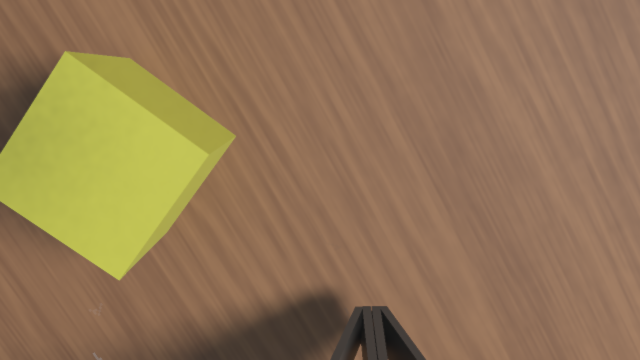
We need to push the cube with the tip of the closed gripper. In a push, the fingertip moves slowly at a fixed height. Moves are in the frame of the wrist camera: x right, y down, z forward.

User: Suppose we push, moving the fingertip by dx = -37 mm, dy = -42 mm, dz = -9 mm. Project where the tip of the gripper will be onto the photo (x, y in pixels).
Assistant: (186, 120)

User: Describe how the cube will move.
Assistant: It slides, and turns counterclockwise by about 25° (seen from above).
